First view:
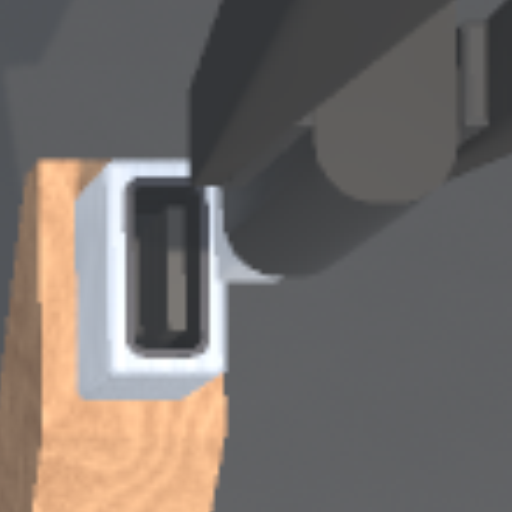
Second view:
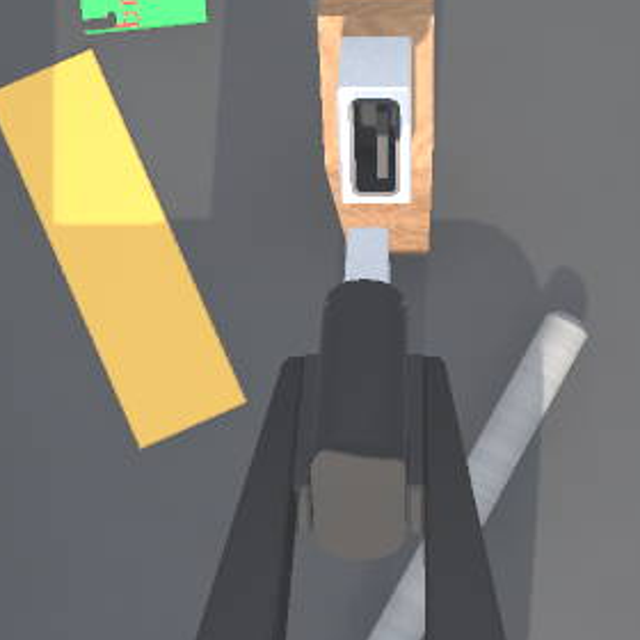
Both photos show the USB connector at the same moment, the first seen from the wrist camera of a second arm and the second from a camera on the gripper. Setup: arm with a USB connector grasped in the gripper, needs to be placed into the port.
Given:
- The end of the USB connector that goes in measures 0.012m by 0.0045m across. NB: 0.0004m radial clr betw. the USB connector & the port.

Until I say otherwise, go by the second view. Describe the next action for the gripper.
It's lined up and straight, so guide it straight in.
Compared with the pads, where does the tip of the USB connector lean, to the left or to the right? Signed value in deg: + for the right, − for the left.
0
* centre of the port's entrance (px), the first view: (167, 266)
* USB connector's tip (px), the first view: (245, 197)
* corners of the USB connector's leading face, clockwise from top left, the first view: (212, 111), (275, 111), (278, 282), (214, 282)
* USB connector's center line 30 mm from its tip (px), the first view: (354, 101)
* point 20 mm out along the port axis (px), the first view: (222, 218)
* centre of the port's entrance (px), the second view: (374, 148)
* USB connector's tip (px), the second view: (369, 271)
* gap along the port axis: 27.4 mm
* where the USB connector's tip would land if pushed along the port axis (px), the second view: (374, 147)
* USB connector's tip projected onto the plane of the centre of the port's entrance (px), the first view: (166, 265)
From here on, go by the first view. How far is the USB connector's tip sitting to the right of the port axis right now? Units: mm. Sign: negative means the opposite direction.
0.0
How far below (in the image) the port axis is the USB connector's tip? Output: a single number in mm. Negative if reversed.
-0.1
